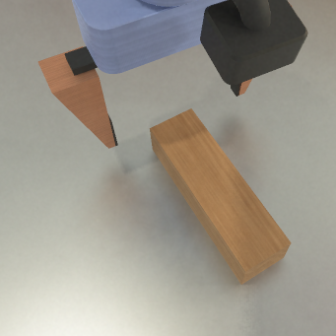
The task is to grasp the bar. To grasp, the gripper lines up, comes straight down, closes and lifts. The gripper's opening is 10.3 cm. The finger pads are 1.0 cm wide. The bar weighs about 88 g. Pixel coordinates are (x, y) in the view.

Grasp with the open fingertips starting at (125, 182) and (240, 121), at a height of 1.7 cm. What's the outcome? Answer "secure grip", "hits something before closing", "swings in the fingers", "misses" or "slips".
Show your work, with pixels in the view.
Way in: clear.
The fingers overlap it by 1.3 cm from their tips.
Width at the pads: 3.6 cm
Once gripped, the pads press on it head-on.
Weight: about 88 g
Center of mass: (215, 191), 4.1 cm horizontally from the middle of where it's gripped
The pads can hold that.
Answer: secure grip
